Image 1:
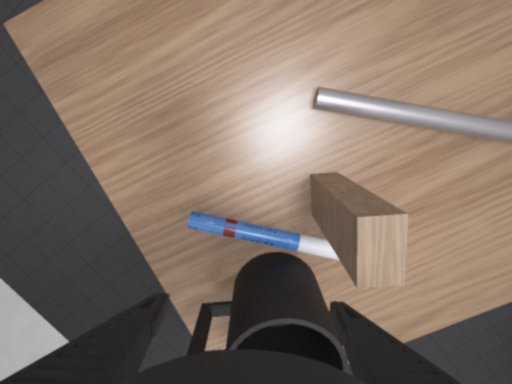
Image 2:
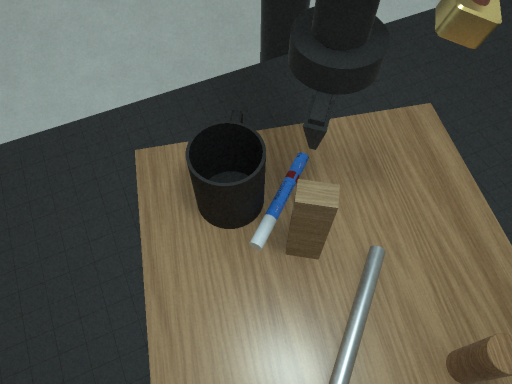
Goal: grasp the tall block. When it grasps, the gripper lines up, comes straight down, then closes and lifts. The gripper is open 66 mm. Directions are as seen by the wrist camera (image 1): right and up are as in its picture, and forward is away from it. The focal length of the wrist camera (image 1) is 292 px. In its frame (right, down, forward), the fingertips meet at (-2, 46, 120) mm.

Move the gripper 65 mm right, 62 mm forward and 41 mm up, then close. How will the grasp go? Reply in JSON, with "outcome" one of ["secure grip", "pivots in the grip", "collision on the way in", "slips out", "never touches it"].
{"outcome": "secure grip"}

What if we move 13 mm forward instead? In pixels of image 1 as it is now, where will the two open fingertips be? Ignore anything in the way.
(178, 289) and (322, 296)

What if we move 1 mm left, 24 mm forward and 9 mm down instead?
(182, 299) and (315, 306)
